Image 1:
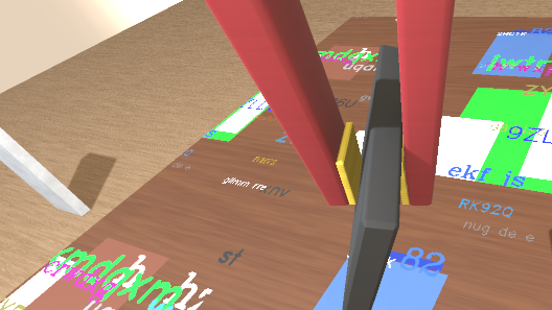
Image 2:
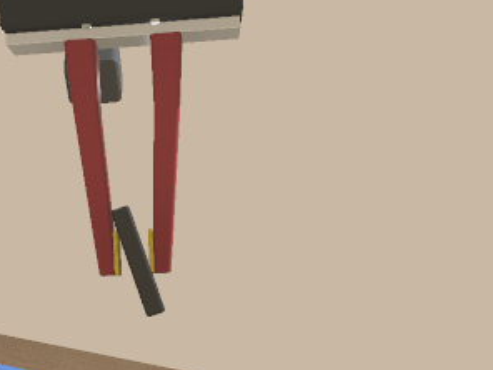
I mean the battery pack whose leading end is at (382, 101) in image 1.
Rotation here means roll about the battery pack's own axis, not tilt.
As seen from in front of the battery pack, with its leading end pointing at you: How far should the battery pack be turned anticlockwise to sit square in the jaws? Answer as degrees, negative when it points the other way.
-16
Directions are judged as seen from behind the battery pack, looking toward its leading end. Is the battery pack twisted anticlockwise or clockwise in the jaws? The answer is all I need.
clockwise
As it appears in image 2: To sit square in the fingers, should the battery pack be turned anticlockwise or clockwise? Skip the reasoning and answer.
clockwise
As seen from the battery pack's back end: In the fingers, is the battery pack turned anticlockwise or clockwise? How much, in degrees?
clockwise, 16°
